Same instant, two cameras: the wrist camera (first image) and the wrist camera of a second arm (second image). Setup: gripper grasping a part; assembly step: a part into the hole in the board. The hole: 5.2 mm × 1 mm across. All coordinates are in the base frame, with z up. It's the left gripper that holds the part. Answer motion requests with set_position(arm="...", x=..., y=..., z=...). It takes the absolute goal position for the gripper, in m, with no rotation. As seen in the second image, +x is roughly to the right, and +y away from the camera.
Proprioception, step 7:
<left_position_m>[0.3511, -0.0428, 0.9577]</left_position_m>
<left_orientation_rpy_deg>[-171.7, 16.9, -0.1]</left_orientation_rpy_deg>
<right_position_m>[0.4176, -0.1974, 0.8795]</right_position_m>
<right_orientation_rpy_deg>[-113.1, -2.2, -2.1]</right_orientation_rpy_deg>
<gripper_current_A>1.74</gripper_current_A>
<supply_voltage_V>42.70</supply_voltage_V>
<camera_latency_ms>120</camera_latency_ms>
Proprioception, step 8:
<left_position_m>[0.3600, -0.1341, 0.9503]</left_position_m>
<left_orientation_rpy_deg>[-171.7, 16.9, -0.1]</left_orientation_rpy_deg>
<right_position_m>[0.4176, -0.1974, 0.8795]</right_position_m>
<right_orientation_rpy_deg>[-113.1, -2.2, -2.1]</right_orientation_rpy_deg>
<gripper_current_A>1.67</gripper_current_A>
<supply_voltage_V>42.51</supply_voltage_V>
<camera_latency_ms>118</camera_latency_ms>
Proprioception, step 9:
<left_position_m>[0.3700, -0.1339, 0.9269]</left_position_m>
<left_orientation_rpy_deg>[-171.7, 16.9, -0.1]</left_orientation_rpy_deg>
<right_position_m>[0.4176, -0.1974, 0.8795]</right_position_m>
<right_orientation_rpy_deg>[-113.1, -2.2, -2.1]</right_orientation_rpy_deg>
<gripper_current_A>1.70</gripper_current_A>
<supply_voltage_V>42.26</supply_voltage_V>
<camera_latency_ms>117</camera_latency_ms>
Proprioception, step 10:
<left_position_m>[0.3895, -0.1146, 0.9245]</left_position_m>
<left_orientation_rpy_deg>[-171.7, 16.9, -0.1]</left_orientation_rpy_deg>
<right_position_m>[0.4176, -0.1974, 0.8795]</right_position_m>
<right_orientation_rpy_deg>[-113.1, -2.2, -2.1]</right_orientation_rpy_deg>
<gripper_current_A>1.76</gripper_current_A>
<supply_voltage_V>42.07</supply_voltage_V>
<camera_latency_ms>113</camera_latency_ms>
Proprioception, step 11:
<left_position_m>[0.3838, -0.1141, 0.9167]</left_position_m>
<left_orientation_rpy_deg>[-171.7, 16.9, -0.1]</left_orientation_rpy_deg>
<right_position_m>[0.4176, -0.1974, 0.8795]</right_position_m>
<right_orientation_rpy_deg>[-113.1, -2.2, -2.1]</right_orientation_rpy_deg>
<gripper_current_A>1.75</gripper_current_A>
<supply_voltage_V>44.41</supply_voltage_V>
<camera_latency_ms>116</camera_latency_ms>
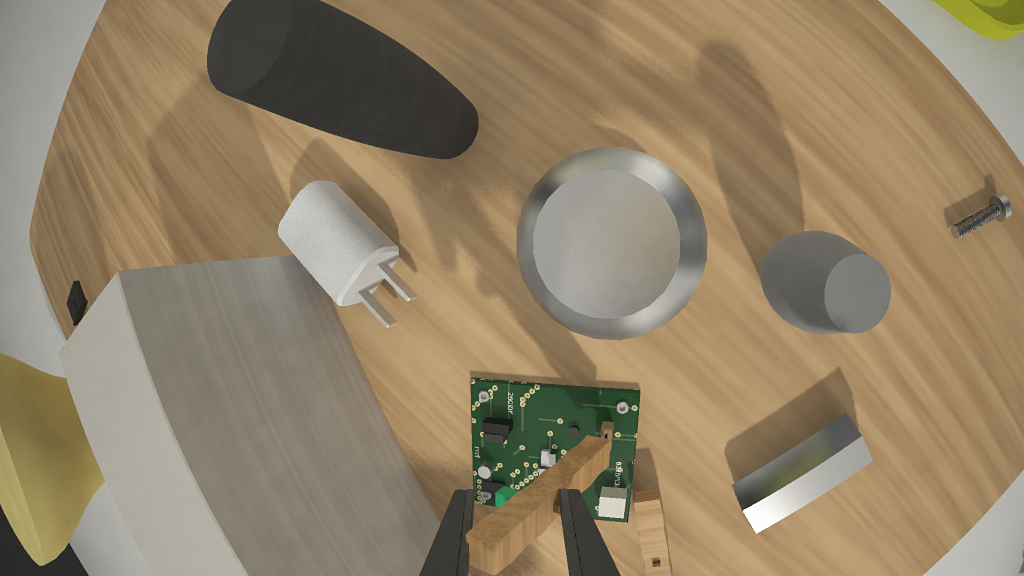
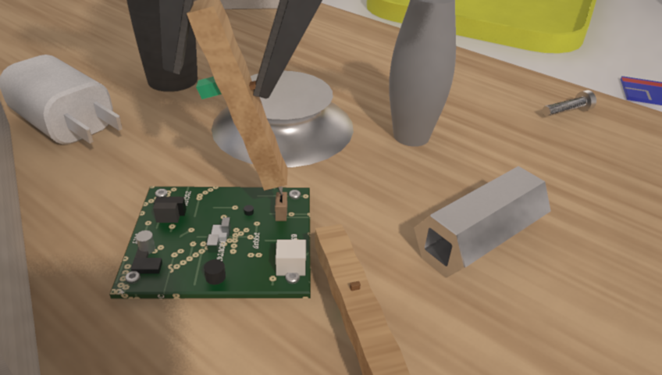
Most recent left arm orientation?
[-171.7, 16.9, -0.1]
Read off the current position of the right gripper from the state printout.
[0.4176, -0.1974, 0.8795]
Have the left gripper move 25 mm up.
set_position(arm="left", x=0.3838, y=-0.1141, z=0.9417)
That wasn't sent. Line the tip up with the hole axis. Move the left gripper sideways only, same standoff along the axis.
set_position(arm="left", x=0.3837, y=-0.1141, z=0.9167)
